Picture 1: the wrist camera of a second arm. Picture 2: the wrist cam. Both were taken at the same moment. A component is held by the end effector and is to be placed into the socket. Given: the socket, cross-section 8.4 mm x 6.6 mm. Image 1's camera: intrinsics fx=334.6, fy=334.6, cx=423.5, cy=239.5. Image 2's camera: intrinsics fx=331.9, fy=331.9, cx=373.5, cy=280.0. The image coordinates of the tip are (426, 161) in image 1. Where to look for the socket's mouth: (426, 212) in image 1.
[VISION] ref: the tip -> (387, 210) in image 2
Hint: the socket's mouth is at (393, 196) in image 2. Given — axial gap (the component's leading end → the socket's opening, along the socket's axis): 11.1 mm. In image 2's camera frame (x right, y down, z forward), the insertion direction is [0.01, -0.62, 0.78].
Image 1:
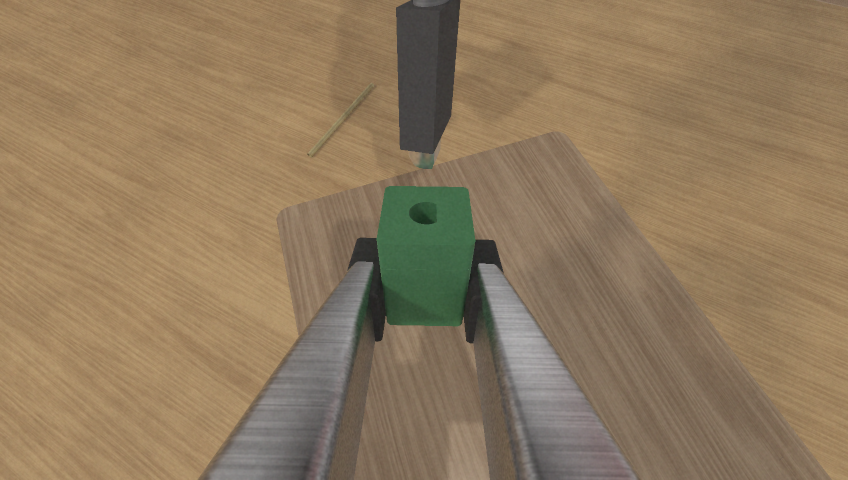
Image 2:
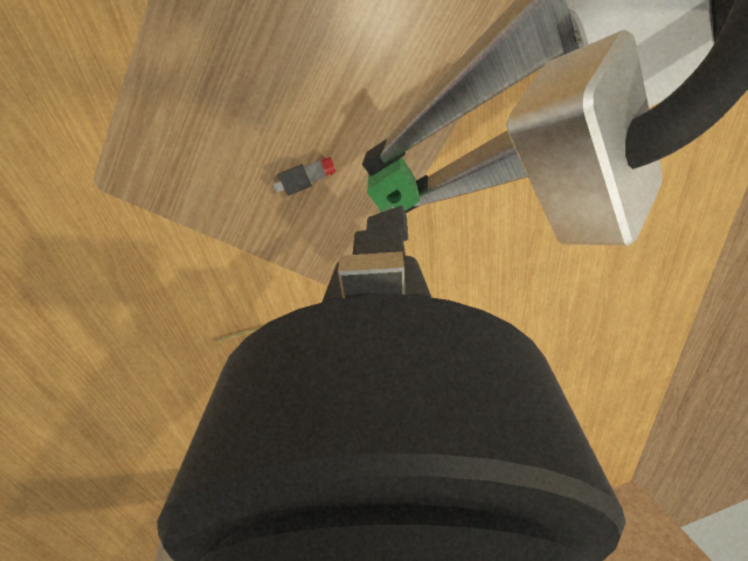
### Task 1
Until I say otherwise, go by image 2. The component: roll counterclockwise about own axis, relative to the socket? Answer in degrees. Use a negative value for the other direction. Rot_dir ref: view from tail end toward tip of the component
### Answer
-13
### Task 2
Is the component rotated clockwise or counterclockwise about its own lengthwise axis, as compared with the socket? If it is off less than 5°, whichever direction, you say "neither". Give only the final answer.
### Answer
Clockwise
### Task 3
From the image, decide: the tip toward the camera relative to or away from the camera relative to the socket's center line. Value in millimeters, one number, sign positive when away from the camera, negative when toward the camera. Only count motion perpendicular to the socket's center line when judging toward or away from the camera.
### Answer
2.4
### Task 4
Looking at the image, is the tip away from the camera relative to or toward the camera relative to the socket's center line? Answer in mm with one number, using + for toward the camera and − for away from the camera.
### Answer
-2.4
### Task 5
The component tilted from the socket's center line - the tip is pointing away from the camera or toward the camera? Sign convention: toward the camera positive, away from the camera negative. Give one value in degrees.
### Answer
0
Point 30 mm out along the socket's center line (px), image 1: (428, 80)
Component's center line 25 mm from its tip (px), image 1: (431, 32)
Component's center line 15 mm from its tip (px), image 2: (386, 224)
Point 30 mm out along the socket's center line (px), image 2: (395, 223)
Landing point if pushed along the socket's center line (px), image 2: (386, 200)
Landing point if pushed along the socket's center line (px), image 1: (426, 201)
